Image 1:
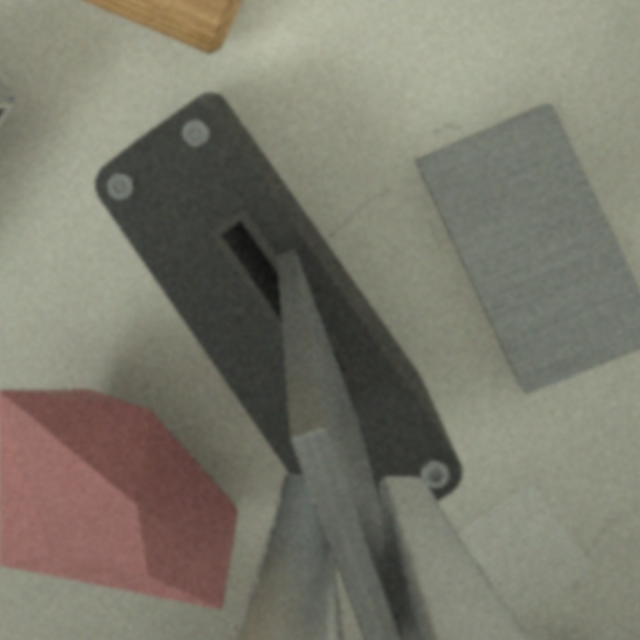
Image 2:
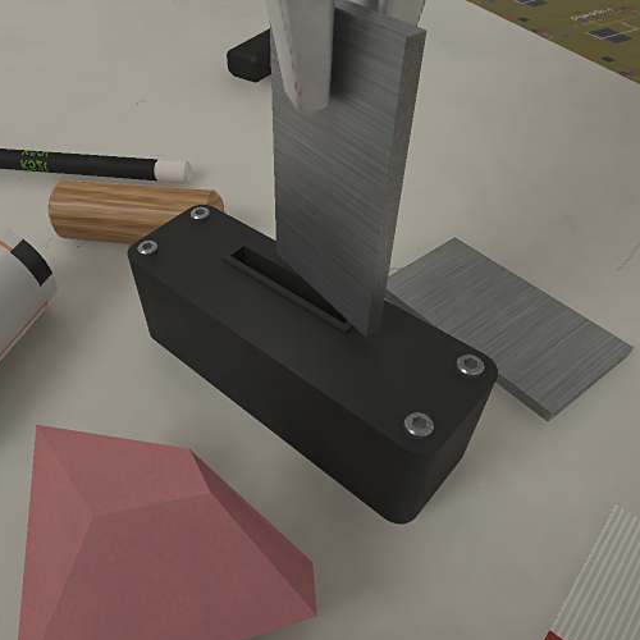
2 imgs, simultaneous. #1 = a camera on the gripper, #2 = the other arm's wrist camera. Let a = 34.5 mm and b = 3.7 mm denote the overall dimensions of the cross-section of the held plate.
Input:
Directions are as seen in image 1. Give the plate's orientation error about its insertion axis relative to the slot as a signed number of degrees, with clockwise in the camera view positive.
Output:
15°
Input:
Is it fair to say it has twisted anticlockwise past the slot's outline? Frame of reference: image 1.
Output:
No
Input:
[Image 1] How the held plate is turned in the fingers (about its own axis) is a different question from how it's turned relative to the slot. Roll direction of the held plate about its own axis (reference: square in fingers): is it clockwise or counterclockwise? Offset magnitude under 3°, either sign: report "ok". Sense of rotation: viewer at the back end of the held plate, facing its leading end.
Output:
Counterclockwise
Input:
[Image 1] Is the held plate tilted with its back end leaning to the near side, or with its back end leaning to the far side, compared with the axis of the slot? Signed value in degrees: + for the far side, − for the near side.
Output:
-1
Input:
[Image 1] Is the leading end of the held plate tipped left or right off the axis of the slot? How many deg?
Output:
Left, 1°
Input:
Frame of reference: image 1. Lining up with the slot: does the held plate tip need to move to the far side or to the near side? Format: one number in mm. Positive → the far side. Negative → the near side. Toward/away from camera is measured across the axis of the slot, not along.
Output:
-7
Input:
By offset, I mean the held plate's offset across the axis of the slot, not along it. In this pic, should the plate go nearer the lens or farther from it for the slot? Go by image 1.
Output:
Nearer
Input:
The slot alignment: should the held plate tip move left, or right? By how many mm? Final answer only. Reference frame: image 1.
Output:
Left, 6 mm
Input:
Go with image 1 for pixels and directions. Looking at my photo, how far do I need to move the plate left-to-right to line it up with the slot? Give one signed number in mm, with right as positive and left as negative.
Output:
-6 mm
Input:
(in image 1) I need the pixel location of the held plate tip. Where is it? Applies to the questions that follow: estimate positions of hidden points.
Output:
[316, 336]
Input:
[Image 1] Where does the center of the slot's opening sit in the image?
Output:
[283, 301]
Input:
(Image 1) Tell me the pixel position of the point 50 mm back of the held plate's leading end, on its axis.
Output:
[353, 522]
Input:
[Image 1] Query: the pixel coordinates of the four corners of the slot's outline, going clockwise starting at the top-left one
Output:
[220, 234], [241, 220], [346, 370], [325, 384]
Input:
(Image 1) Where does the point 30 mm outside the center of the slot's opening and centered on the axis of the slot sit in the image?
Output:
[288, 383]
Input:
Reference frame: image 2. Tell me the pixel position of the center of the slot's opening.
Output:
[290, 281]
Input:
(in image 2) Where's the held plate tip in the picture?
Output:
[324, 289]
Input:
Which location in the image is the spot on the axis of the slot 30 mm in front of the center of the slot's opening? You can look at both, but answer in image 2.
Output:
[289, 172]
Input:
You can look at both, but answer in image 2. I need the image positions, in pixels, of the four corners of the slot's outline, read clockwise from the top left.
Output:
[230, 255], [244, 245], [358, 310], [344, 323]
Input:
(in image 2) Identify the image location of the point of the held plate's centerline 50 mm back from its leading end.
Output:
[335, 71]
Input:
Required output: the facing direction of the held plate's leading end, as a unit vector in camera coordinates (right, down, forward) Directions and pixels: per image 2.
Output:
[0.07, 0.69, 0.72]
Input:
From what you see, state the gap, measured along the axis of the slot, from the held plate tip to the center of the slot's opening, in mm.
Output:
1 mm
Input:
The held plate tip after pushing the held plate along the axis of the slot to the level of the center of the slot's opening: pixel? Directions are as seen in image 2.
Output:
[323, 293]
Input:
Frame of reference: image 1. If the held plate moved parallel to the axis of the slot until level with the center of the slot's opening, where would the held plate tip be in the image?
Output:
[316, 332]
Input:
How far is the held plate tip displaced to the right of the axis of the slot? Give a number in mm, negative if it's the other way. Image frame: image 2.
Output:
8
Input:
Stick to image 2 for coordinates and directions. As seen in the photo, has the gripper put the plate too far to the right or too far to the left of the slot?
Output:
It has put it too far to the right.
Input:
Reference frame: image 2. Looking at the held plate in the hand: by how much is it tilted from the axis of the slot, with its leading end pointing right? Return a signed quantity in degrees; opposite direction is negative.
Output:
0
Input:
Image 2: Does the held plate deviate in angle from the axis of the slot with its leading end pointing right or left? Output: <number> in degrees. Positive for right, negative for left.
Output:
0
